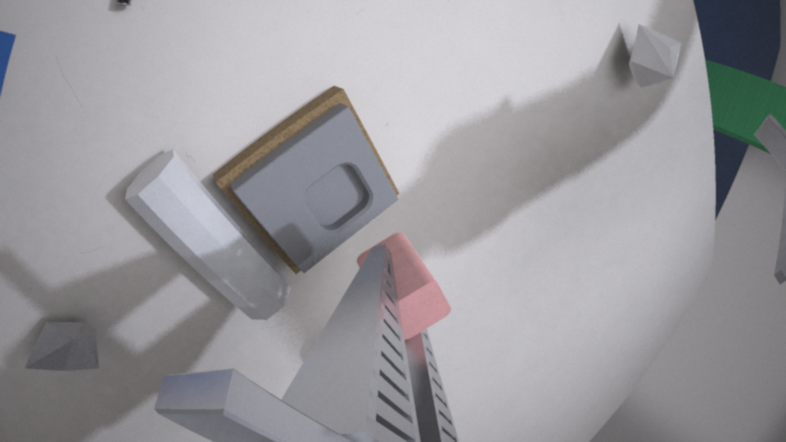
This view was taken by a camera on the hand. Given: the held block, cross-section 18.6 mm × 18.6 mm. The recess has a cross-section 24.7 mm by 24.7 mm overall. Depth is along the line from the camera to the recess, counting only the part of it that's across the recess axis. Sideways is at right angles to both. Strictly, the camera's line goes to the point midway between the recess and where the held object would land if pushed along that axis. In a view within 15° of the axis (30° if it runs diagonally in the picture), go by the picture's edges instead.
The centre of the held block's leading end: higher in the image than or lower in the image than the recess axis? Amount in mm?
lower, 3.2 mm
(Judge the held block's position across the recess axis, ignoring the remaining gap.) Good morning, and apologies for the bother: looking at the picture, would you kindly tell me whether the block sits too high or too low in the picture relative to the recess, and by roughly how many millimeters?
Too low, by 3.2 mm
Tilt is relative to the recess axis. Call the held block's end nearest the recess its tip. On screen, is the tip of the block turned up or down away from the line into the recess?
up
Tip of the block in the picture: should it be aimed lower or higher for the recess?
lower
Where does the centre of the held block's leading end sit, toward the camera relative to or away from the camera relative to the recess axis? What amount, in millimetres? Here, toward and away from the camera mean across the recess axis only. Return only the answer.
away, 5.4 mm
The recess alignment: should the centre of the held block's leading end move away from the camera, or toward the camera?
toward
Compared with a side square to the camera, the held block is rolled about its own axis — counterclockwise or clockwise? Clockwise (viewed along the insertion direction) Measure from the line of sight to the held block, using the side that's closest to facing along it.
counterclockwise
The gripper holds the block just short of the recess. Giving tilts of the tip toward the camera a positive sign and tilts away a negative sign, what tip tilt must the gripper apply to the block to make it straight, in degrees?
+2°
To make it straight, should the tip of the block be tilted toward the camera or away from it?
The tip should be tilted 2° toward the camera.
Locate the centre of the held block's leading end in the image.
(388, 260)
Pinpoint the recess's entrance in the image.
(339, 199)
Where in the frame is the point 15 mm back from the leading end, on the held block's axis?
(404, 289)
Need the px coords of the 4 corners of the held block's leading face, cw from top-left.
(353, 258), (401, 228), (420, 262), (376, 289)
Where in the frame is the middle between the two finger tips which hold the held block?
(396, 272)
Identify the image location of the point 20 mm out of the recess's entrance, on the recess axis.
(360, 220)
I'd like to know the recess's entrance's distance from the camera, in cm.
16.5 cm
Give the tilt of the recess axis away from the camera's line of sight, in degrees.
34°
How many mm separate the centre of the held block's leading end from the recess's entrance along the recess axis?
39.8 mm
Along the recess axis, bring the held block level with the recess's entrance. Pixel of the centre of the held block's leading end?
(341, 212)
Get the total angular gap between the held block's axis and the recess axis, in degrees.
10°
